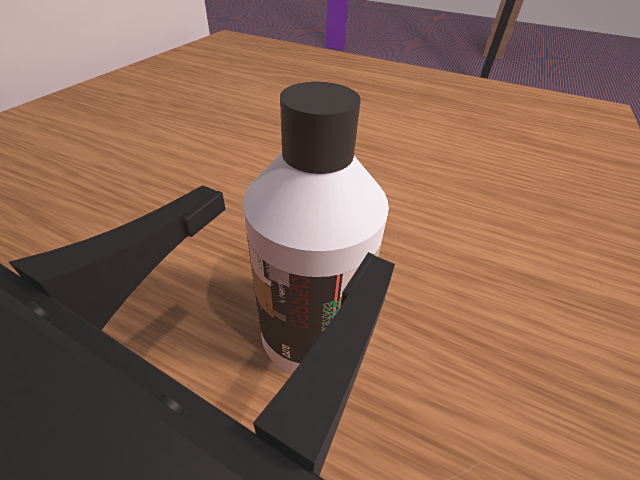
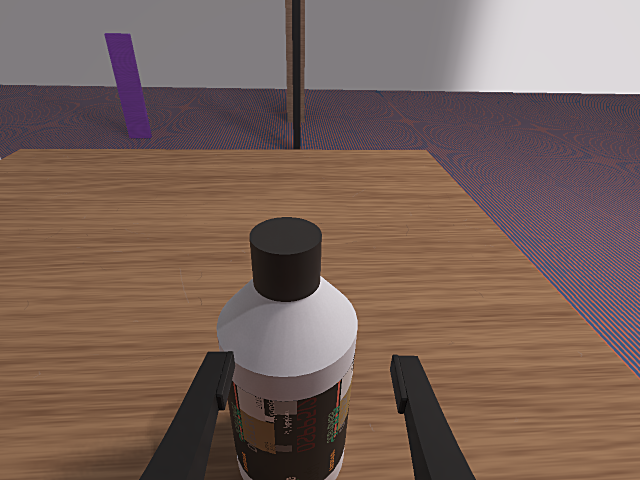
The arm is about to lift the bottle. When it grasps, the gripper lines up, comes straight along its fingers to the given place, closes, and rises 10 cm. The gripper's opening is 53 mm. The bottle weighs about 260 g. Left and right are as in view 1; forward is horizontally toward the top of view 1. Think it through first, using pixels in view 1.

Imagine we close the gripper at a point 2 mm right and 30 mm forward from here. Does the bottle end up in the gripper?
Open fingertips: (244, 154) and (364, 197)
Their height above the table: 122 mm
Way in: clear.
The fingers overlap it by 8 mm from their tips.
They meet a corner or a slope.
That's too steep for friction to hold.
Answer: No
